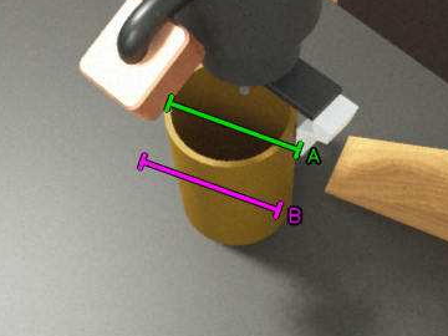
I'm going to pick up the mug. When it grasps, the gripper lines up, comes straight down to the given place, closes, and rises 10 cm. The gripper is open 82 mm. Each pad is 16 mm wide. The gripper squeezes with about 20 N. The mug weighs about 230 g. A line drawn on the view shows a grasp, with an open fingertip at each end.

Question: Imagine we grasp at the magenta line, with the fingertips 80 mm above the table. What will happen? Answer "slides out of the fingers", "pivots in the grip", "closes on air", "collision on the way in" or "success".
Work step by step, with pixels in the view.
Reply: Open fingertips: (142, 161) and (278, 210)
Way in: clear.
The fingers overlap it by 24 mm from their tips.
They meet a corner or a slope.
That's too steep for friction to hold.
Answer: slides out of the fingers
